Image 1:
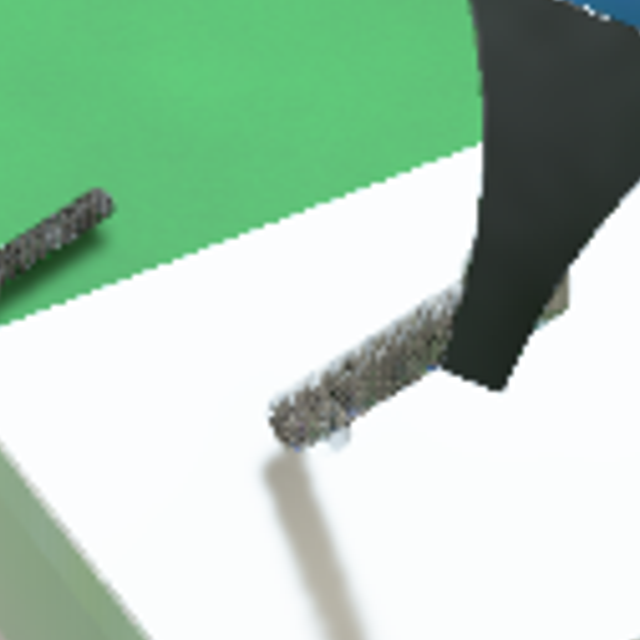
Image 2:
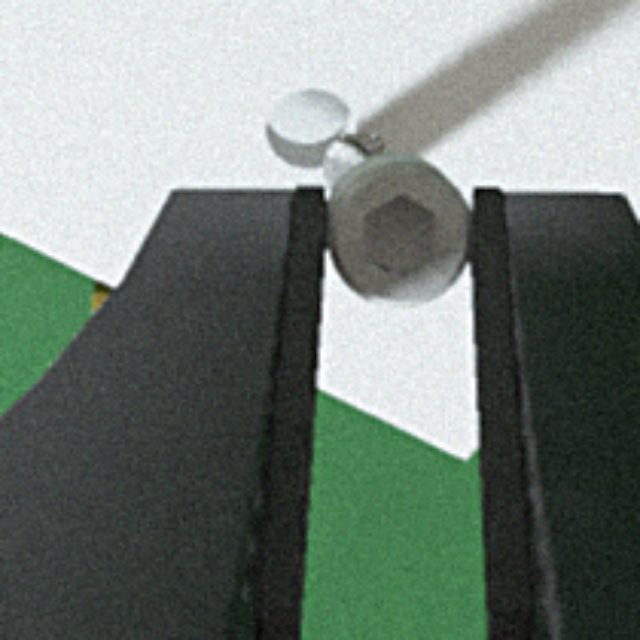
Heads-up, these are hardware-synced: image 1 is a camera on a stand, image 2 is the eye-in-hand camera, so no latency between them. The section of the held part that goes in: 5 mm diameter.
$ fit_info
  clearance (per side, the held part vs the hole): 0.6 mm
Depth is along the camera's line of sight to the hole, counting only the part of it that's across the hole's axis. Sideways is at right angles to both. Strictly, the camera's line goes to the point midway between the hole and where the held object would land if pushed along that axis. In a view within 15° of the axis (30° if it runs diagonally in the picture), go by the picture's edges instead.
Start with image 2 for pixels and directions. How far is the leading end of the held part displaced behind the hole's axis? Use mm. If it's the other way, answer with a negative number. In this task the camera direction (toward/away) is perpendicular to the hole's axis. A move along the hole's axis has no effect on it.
2.4
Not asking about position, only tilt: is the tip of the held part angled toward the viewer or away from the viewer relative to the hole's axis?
away
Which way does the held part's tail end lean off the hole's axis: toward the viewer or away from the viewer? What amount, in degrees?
toward, 20.7°
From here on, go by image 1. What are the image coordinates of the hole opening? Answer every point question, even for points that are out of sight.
(314, 424)
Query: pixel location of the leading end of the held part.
(288, 423)
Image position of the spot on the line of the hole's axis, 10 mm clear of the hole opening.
(359, 345)
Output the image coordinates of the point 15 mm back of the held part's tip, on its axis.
(416, 343)
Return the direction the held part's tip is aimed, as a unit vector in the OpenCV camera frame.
[-0.55, 0.47, 0.69]
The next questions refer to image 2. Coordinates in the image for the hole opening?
(310, 129)
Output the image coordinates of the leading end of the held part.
(358, 167)
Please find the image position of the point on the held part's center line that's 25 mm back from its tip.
(395, 225)
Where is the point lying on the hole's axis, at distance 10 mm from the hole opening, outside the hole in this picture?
(319, 201)
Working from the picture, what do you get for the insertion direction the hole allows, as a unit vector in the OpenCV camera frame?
[-0.11, -0.43, 0.90]
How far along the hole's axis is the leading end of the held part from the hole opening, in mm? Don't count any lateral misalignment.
2.0 mm
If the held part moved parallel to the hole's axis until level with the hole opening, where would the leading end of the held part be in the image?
(356, 153)
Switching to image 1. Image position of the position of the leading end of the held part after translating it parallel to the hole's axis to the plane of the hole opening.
(279, 438)
